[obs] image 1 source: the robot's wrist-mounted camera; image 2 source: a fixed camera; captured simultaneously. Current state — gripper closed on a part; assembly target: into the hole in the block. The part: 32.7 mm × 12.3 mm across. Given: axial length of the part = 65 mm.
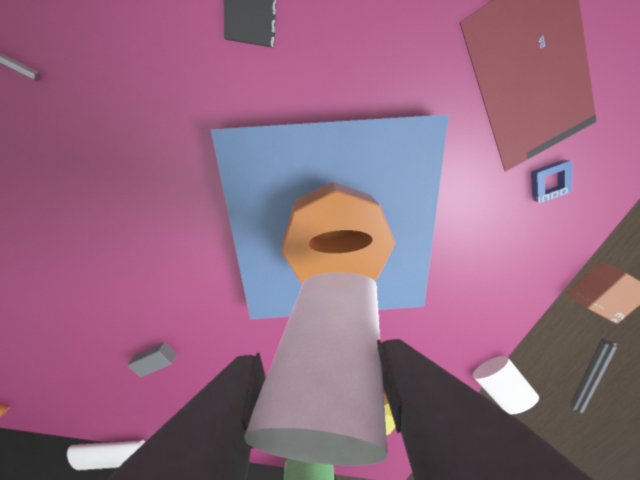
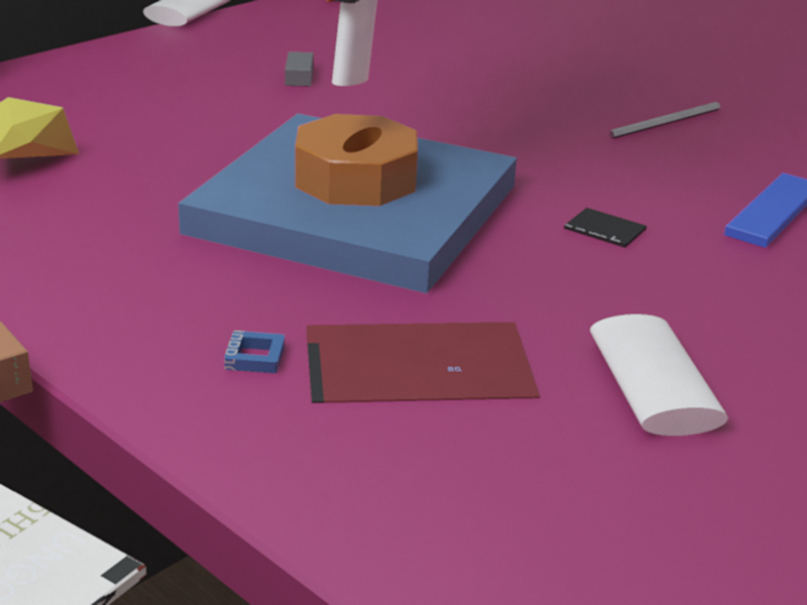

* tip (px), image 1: (338, 284)
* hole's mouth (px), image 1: (340, 241)
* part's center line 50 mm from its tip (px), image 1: (321, 386)
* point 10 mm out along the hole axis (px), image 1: (343, 250)
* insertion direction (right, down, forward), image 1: [-0.04, -0.41, 0.91]
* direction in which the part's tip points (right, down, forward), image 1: [0.15, -0.40, 0.90]
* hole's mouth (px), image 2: (362, 139)
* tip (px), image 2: (350, 80)
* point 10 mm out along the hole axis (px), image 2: (363, 119)
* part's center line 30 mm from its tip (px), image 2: (357, 14)
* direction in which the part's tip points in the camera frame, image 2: [-0.13, 0.93, 0.34]
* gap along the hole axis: 26 mm
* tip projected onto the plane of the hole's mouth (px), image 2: (349, 132)
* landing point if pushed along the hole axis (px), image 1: (333, 257)
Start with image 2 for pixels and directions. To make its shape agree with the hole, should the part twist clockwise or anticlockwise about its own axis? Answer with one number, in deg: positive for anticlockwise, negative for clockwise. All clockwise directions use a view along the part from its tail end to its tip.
-2
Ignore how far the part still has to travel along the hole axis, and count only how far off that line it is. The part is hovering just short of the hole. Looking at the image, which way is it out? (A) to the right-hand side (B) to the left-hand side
B
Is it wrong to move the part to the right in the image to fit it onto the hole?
No
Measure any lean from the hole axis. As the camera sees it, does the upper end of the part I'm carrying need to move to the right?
No
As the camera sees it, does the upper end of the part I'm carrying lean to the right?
Yes
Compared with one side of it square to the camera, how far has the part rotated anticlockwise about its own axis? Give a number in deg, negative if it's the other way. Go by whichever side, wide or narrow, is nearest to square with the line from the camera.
-20
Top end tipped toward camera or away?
away
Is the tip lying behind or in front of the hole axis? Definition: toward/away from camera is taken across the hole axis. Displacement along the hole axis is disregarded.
behind
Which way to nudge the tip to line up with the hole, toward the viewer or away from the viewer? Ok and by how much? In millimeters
toward, 7 mm
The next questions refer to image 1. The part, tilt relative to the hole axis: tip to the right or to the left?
right
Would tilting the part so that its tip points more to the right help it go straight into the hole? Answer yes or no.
no
